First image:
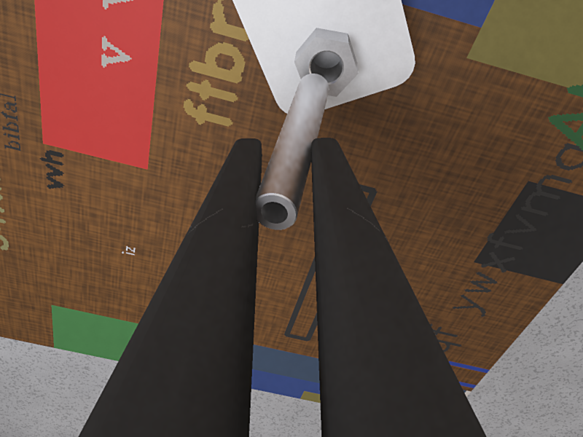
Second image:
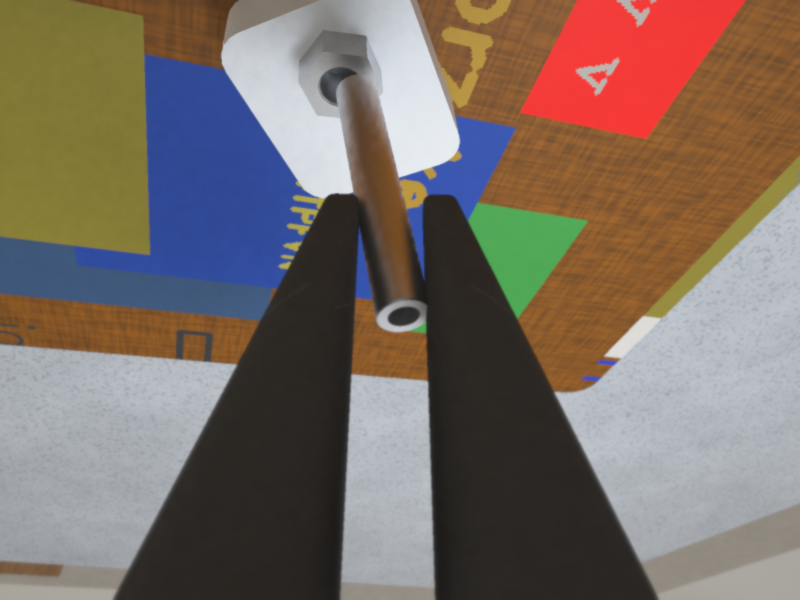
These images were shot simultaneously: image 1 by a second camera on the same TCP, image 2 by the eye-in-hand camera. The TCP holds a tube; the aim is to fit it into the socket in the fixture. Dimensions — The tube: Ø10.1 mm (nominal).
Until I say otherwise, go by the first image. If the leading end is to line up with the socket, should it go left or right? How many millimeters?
Right, 3.8 mm
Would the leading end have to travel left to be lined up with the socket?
No
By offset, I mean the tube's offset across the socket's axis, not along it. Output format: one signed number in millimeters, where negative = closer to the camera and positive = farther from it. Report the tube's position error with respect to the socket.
3.9
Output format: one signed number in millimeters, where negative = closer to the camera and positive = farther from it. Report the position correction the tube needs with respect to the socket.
-3.9
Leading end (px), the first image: [313, 88]
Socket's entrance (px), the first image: [326, 68]
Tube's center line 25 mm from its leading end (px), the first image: [302, 124]
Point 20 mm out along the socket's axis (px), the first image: [325, 93]
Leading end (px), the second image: [356, 93]
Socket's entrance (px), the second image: [341, 87]
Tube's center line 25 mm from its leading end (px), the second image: [371, 161]
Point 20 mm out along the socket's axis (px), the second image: [342, 138]
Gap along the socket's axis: 8.0 mm
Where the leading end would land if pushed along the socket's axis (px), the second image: [356, 73]
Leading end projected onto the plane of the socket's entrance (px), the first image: [314, 78]
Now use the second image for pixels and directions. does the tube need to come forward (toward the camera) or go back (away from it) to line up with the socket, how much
back, 3.9 mm
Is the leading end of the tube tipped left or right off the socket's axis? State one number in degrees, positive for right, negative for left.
-6
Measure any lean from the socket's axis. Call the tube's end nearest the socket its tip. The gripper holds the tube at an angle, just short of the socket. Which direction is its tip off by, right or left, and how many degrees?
Left, 6 degrees
